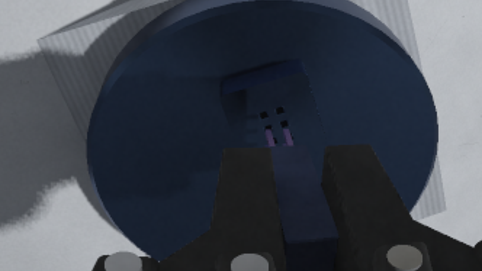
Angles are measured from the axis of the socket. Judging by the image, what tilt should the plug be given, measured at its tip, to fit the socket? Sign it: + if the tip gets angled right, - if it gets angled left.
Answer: 4°
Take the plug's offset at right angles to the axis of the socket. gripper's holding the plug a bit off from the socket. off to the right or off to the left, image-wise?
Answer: to the left
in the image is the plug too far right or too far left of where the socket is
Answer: too far left
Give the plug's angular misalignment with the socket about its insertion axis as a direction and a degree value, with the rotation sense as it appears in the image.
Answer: clockwise 18 deg
